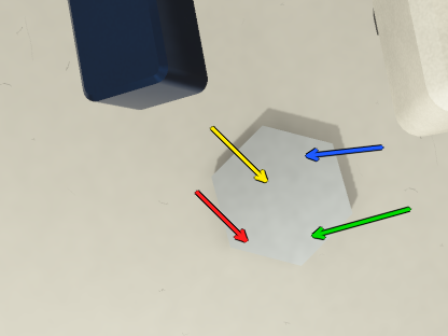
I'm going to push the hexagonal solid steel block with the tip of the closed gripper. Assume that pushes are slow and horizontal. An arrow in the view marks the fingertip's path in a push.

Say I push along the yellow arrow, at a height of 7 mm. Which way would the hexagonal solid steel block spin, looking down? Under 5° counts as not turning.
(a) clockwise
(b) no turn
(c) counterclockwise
b
